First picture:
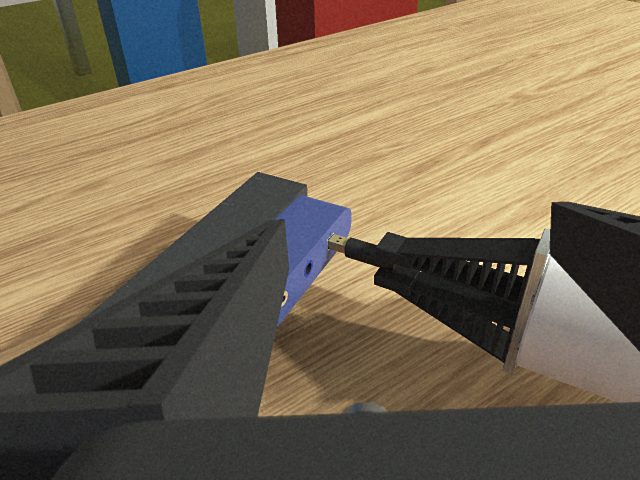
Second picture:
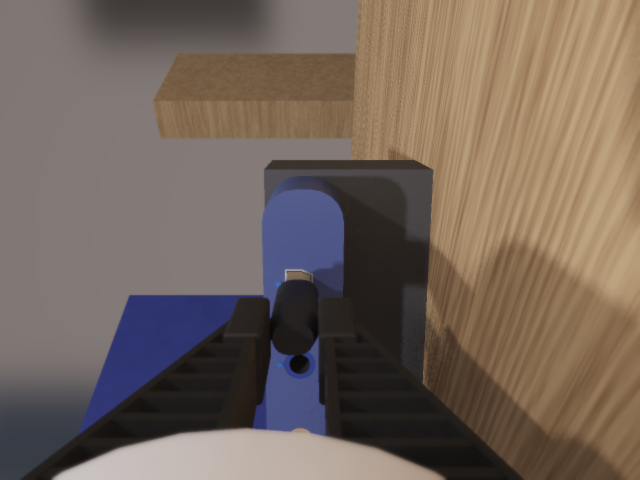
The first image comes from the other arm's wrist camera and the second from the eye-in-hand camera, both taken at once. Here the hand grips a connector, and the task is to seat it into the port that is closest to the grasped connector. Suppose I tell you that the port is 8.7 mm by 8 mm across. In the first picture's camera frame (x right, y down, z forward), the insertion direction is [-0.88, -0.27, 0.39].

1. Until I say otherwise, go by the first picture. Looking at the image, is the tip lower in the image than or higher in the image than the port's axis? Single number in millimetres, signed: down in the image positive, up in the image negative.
0
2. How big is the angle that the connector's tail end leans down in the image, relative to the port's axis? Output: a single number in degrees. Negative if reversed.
0
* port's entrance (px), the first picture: (330, 241)
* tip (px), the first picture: (330, 241)
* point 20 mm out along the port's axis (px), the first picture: (359, 250)
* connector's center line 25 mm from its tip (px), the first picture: (367, 252)
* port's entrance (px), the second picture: (299, 283)
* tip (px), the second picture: (298, 283)
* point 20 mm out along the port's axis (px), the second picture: (296, 305)
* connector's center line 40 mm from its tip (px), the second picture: (293, 333)
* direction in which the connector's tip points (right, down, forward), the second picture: [0.00, -0.23, 0.97]
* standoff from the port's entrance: 0 mm
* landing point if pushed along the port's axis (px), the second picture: (298, 283)
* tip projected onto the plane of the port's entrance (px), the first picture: (330, 241)
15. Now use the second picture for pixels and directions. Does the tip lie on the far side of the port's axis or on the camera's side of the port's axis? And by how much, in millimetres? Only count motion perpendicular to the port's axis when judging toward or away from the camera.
0 mm
